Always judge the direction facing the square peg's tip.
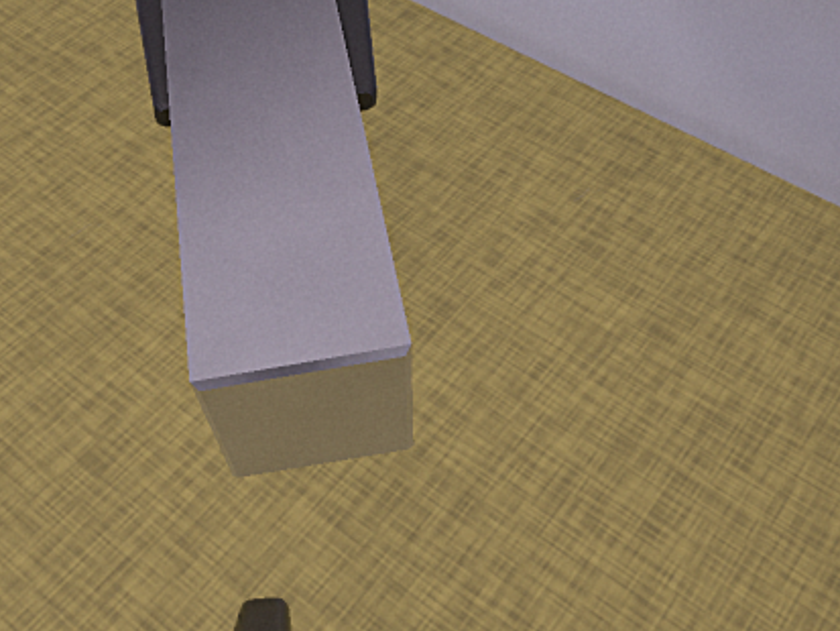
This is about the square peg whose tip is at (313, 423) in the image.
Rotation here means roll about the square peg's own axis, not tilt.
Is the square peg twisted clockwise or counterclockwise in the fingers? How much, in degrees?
7° counterclockwise
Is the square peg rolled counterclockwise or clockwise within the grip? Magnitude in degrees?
7° counterclockwise
